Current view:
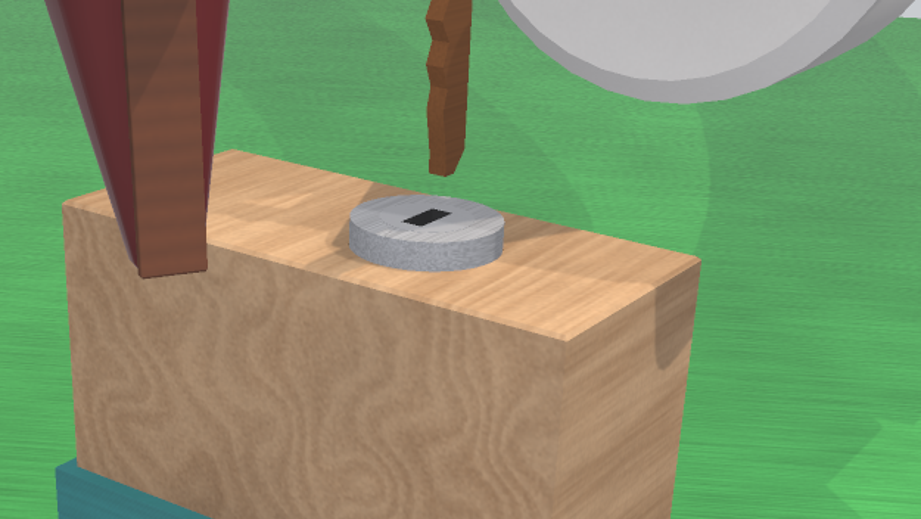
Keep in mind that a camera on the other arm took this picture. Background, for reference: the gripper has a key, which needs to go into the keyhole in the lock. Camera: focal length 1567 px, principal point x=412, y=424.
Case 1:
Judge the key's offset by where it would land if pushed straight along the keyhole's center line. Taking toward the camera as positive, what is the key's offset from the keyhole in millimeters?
-3.0 mm

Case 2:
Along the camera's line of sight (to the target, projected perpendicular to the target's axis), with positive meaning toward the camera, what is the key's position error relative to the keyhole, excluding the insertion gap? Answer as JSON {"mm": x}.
{"mm": -3.0}

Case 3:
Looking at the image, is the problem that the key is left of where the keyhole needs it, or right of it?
It's right of it.

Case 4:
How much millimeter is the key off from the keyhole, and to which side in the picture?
1.7 mm to the right

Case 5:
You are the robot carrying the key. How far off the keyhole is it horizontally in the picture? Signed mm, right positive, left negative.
+1.7 mm
